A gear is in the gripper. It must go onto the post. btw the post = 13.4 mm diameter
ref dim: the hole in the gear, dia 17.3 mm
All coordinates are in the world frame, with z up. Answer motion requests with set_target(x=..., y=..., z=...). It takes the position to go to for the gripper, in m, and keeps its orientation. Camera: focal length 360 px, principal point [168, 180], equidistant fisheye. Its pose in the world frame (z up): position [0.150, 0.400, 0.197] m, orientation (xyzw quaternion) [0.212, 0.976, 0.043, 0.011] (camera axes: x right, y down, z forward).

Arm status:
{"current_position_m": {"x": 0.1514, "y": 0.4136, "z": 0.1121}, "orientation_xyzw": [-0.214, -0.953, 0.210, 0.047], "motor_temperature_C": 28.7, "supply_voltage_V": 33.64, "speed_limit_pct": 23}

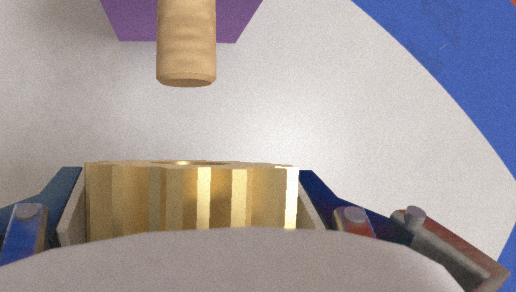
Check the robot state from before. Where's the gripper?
{"x": 0.1514, "y": 0.4136, "z": 0.1121}
